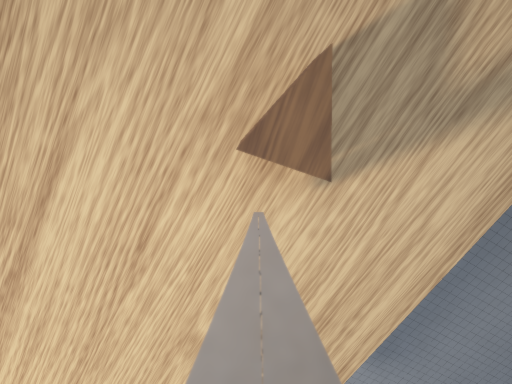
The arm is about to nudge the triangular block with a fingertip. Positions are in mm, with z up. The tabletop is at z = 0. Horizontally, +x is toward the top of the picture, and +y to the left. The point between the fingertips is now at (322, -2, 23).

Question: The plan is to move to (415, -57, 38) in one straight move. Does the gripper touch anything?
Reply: Yes

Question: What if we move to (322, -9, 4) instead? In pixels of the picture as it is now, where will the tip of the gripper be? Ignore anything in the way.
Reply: (268, 210)

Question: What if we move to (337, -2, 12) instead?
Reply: (258, 195)

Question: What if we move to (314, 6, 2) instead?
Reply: (247, 218)

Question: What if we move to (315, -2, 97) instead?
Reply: (260, 312)
